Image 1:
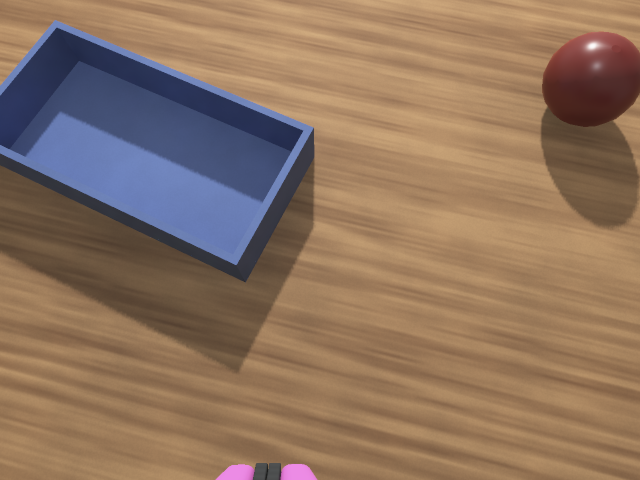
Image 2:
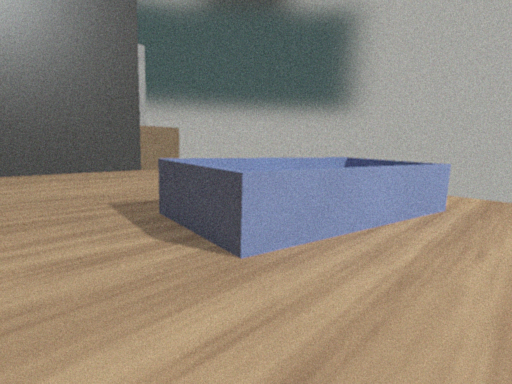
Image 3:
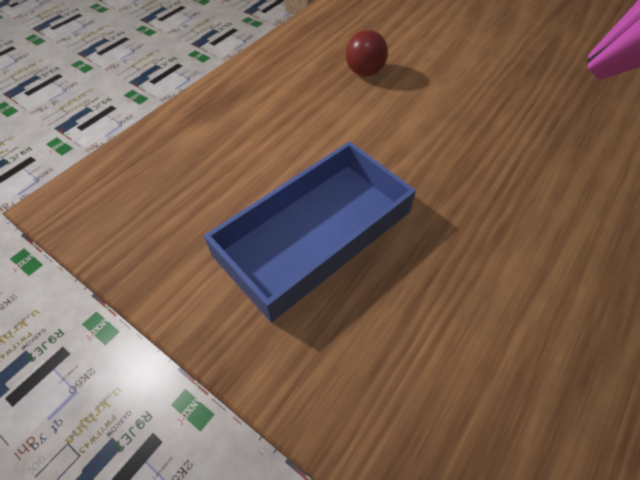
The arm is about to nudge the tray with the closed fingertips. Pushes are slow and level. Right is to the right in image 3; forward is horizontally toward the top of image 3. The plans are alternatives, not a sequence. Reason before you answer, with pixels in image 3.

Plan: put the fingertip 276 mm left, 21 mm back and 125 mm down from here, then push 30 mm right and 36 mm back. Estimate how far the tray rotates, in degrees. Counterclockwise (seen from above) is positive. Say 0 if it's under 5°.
Center of mass: [314, 226]
Path: [196, 217] to [226, 252]
Looking along the push, its line passes 77 mm right of the center of mass.
Pushing on the right turns it counterclockwise.
Answer: 17

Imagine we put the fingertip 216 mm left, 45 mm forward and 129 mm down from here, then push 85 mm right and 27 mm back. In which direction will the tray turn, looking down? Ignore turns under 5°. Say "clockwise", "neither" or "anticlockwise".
Center of mass: [314, 226]
Path: [272, 163] to [364, 184]
Looking along the push, its line passes 50 mm left of the center of mass.
Pushing on the left turns it clockwise.
Answer: clockwise

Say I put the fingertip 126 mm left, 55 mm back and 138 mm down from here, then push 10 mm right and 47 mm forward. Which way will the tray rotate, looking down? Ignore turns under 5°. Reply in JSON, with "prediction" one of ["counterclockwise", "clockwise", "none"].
Center of mass: [314, 226]
Path: [374, 258] to [381, 213]
Looking along the push, its line passes 56 mm right of the center of mass.
Pushing on the right turns it counterclockwise.
Answer: {"prediction": "counterclockwise"}

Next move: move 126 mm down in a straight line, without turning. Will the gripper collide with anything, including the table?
Path of the gripper's tip: [593, 68] to [514, 198]
Height above the table: 151 mm to 24 mm
Nothing is in the way.
Answer: No

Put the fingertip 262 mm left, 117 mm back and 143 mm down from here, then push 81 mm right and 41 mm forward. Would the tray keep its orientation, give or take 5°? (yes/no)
Center of mass: [314, 226]
Path: [199, 332] to [307, 283]
Looking along the push, its line passes 47 mm right of the center of mass.
Pushing on the right turns it counterclockwise.
Answer: no
